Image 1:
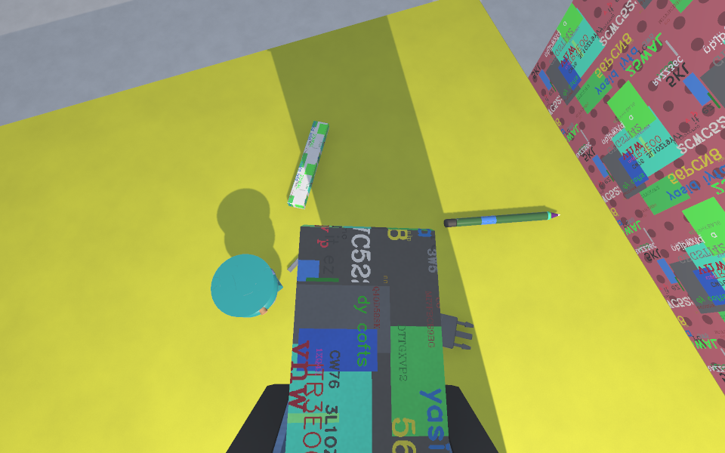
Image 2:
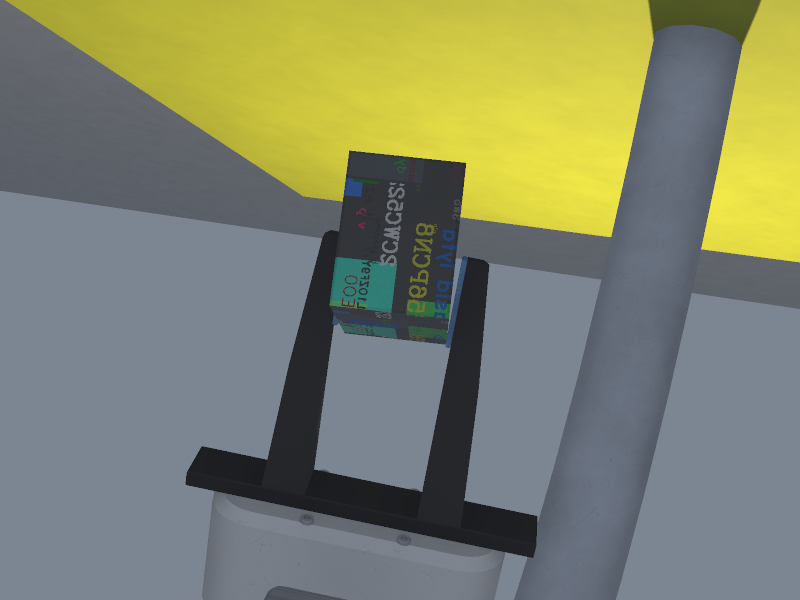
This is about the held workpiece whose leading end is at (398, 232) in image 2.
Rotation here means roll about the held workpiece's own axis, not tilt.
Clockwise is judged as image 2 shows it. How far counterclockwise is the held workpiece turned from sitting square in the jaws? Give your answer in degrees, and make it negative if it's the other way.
5
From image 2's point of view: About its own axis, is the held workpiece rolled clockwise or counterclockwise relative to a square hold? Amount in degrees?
counterclockwise, 5°
